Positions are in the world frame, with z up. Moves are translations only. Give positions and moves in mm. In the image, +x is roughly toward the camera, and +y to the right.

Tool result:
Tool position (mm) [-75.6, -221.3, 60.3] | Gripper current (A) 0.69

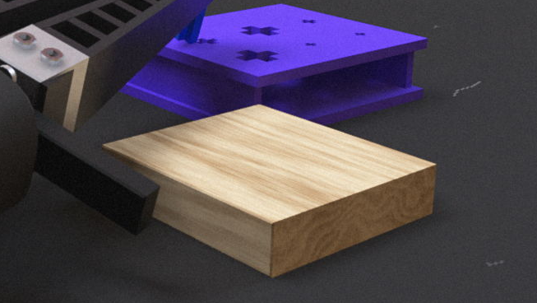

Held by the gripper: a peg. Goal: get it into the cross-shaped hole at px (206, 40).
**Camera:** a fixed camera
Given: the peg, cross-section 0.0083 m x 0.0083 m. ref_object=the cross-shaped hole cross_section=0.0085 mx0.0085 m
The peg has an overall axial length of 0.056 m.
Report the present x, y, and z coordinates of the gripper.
[-75.6, -221.3, 60.3]
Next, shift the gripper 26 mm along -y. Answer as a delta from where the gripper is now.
[0.0, -26.0, 0.0]
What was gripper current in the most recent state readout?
0.69 A
